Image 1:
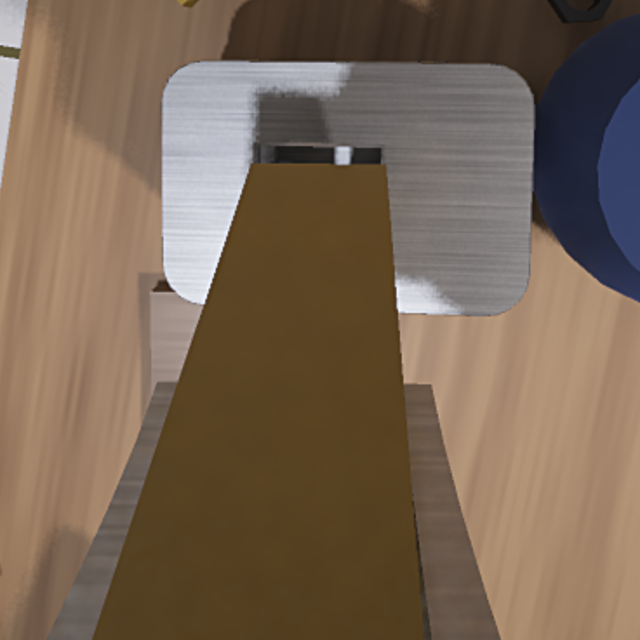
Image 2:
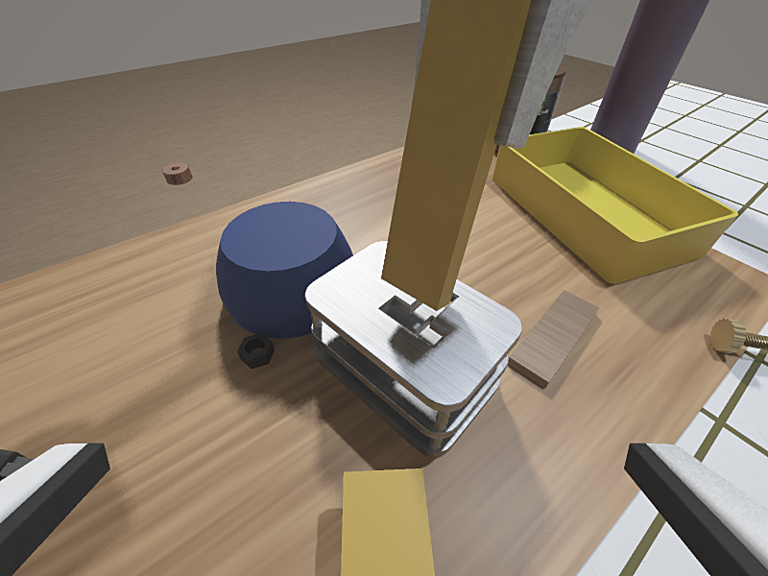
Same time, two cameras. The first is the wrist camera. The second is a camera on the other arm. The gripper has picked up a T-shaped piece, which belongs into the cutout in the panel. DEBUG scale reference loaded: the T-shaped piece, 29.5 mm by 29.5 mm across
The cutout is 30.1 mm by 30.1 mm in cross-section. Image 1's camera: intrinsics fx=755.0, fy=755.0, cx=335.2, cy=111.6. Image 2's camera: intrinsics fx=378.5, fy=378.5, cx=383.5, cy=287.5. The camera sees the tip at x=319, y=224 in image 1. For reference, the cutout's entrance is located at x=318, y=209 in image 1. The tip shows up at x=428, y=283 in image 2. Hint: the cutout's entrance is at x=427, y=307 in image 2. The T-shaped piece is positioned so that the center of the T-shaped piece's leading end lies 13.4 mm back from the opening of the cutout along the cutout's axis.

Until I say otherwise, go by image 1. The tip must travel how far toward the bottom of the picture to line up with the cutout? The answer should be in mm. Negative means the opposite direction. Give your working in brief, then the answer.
Tip at x=319, y=224, cutout at x=318, y=209
Gap along the axis ≈ 13.4 mm
Pushed straight in, it lands at x=325, y=212
Its miss has a component of 3.0 px toward the bottom of the picture
Scale that way ≈ 4.09 px/mm
Offset = 3.0 / 4.09 = 0.7 mm
Final answer: -0.7
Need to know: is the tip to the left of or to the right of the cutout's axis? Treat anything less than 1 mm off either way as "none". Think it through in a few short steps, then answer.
Tip at x=319, y=224, cutout at x=318, y=209
Gap along the axis ≈ 13.4 mm
Pushed straight in, it lands at x=325, y=212
Its miss has a component of 7.6 px right
Scale that way ≈ 4.11 px/mm
Offset = 7.6 / 4.11 = 1.8 mm
Final answer: Right
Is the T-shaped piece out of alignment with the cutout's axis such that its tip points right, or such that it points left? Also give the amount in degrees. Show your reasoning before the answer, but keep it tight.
Tip at x=319, y=224
50 mm back along its center line: x=303, y=373
If it were straight, that would be at x=283, y=292
The difference has a component of 17.9 px right
At about 6.19 px/mm, that's 17.9 / 6.19 = 2.9 mm
Its tail end leans asin(2.9 / 50) = 3° that way, so its tip points left
Final answer: 3° left
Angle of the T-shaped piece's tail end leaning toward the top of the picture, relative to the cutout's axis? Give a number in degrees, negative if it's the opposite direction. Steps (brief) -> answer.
Tip at x=319, y=224
50 mm back along its center line: x=303, y=373
If it were straight, that would be at x=283, y=292
The difference has a component of 85.2 px toward the bottom of the picture
At about 6.11 px/mm, that's 85.2 / 6.11 = 13.9 mm
Its tail end leans asin(13.9 / 50) = 16° that way, so its tip points toward the top of the picture
Final answer: -16
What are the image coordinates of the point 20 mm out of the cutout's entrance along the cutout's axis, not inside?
x=307, y=227
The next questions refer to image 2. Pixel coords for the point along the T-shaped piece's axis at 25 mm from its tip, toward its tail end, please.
x=441, y=230
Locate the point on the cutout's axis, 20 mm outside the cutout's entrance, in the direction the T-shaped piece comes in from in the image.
x=432, y=275
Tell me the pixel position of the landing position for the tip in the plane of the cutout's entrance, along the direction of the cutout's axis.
x=425, y=304
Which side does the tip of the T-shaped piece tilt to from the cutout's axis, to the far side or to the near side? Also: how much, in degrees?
16° to the near side
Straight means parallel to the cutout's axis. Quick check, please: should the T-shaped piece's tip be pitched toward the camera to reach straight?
No
